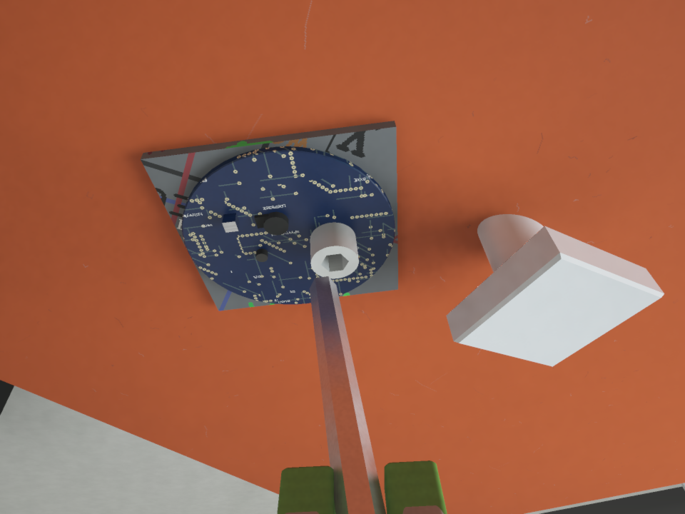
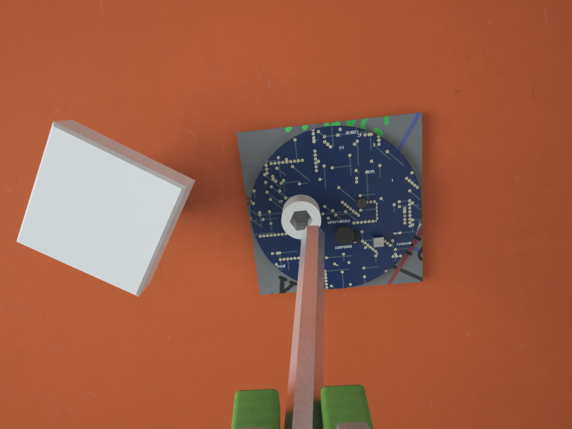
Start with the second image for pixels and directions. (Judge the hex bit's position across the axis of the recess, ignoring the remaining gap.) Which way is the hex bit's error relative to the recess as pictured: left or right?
Right
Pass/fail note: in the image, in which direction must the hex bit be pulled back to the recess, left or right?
Left
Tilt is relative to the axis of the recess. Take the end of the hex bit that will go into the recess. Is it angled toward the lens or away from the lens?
Toward the lens
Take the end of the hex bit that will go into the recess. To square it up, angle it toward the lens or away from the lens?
Away from the lens
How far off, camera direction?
1.5 mm too far from the camera.
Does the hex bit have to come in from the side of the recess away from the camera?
Yes
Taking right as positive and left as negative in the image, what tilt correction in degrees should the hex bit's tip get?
-5°
